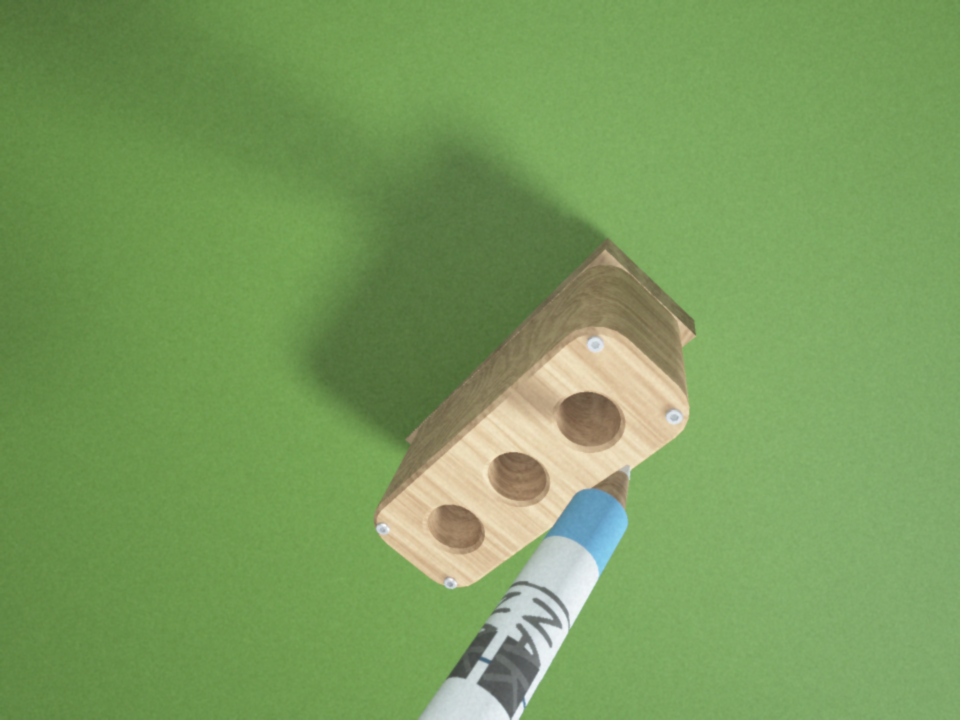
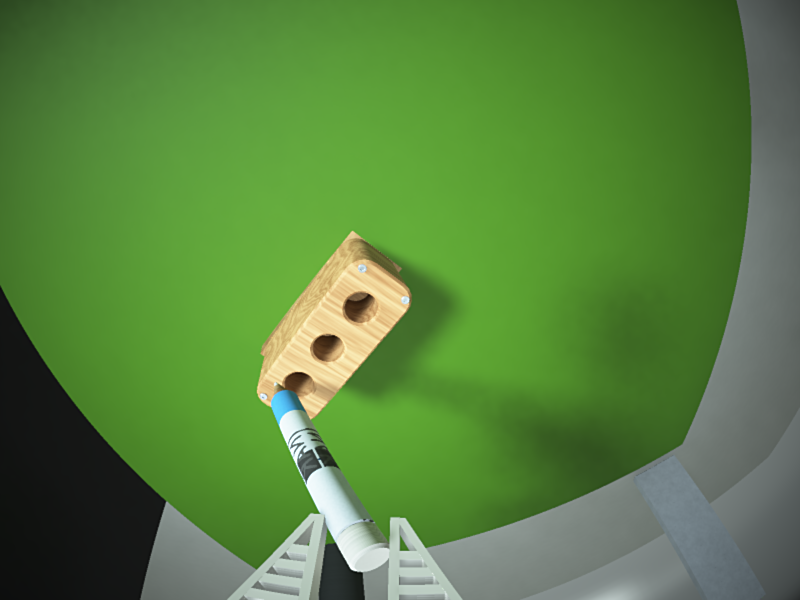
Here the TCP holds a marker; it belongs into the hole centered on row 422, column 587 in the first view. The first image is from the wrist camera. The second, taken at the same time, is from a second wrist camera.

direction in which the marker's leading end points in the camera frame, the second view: [-0.51, -0.29, 0.81]

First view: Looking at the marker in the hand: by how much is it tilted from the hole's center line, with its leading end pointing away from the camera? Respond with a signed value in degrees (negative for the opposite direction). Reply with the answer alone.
-3

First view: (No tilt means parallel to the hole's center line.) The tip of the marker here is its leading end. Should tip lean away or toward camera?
away
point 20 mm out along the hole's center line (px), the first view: (581, 469)
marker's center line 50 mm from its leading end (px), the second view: (305, 444)
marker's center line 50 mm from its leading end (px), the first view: (533, 616)

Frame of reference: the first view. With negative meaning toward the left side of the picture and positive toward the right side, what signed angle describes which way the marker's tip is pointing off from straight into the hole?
+19°

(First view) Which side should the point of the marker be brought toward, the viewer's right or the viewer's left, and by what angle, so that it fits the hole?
The viewer's left, 19°

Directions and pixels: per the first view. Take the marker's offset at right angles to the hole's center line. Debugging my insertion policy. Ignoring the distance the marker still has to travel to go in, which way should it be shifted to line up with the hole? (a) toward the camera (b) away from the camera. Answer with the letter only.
a

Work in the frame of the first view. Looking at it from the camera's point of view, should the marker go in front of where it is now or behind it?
front
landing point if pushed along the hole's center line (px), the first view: (628, 451)
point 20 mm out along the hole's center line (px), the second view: (298, 410)
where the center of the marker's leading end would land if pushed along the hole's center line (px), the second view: (277, 375)
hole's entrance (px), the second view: (299, 385)
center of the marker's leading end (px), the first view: (627, 466)
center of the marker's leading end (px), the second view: (276, 383)
